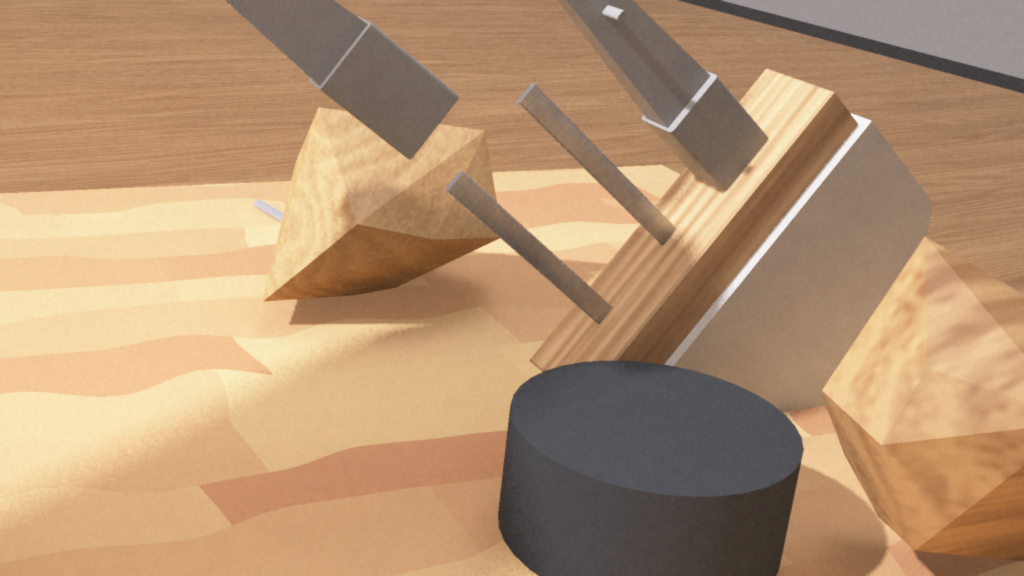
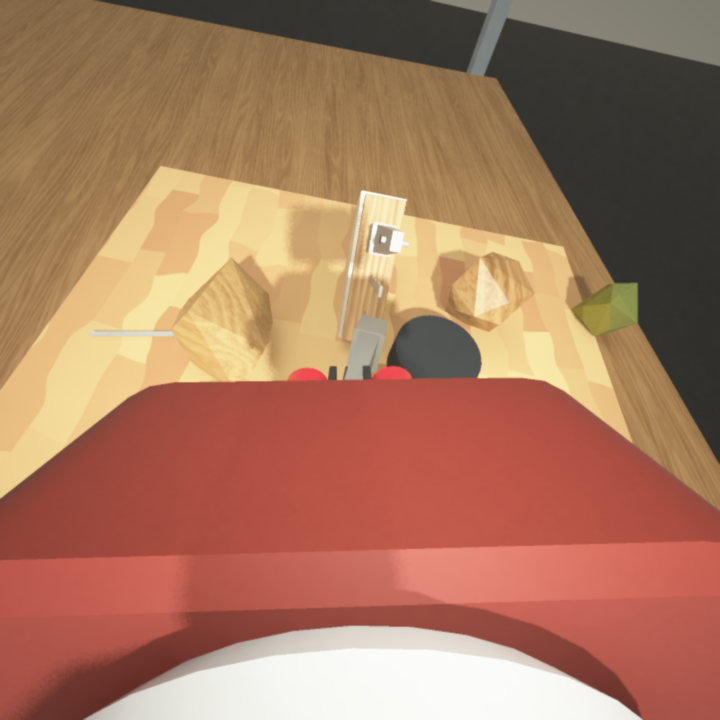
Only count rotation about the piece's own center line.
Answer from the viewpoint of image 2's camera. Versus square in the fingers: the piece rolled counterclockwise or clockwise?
clockwise
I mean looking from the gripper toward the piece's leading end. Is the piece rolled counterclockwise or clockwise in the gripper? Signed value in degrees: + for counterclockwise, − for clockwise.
-12.1
